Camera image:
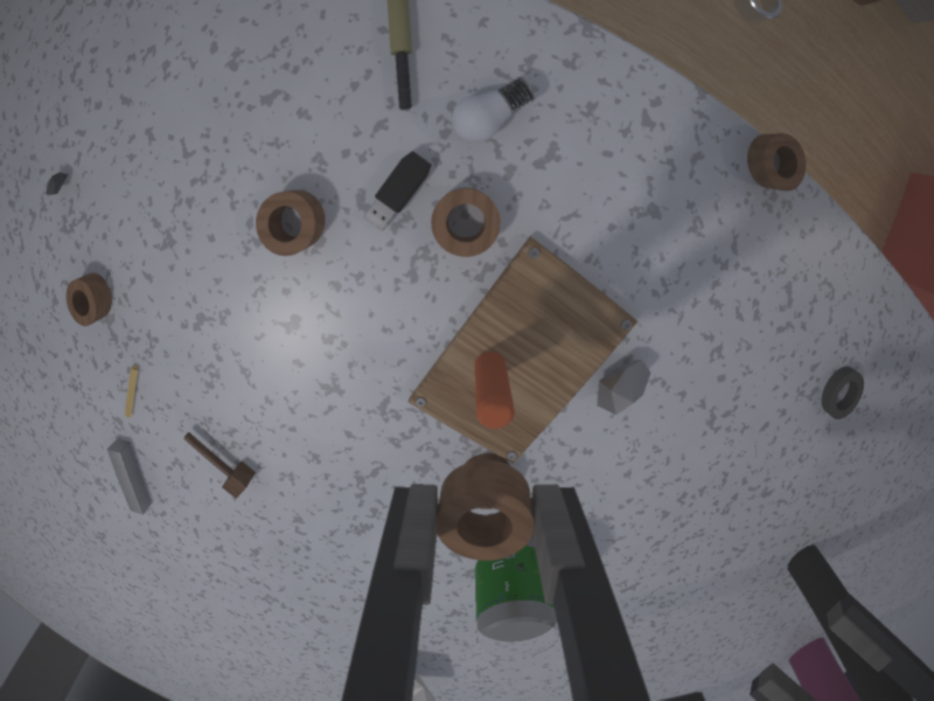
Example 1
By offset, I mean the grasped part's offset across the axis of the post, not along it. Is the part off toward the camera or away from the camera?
away from the camera
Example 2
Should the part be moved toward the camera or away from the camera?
toward the camera
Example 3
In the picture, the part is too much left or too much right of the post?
Too much left
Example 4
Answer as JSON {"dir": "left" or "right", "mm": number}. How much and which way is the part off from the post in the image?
{"dir": "left", "mm": 6.8}
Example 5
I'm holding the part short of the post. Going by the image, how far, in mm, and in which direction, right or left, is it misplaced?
6.8 mm, left
